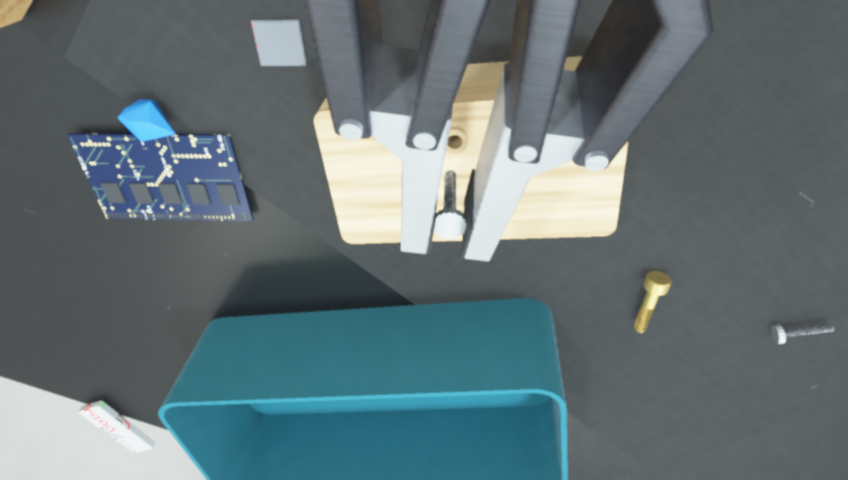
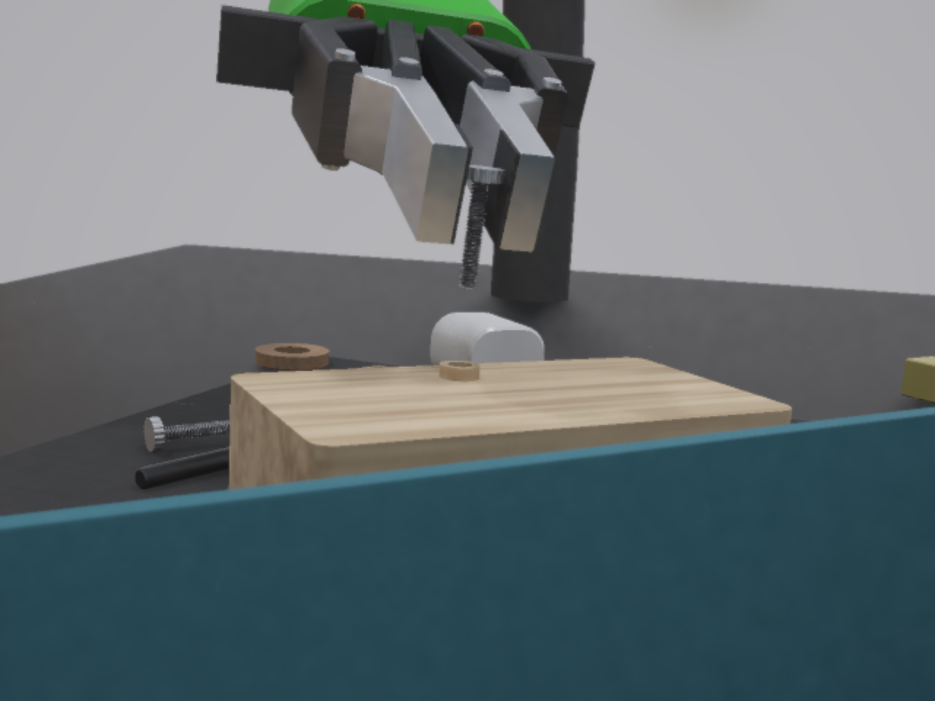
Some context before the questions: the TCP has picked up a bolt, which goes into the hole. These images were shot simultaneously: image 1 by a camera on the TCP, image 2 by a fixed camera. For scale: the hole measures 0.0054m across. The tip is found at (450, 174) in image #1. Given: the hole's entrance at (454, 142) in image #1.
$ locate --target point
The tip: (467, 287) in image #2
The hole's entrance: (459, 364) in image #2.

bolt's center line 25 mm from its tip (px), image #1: (449, 225)
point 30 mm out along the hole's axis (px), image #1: (450, 187)
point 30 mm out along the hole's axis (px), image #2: (468, 227)
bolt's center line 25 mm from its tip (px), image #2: (482, 169)
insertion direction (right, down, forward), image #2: [-0.06, 0.98, 0.18]
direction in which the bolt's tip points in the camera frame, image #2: [-0.13, 0.96, 0.24]
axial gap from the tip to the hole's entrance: 17.4 mm
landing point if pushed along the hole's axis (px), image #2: (462, 367)
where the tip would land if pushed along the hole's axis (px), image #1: (452, 149)
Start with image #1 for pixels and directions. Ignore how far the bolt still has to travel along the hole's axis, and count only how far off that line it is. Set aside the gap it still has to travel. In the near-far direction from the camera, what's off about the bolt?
It's too far from the camera.
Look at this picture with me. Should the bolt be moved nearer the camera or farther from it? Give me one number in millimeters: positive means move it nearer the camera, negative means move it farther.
+2.8 mm
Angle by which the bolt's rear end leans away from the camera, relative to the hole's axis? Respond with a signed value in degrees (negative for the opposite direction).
5
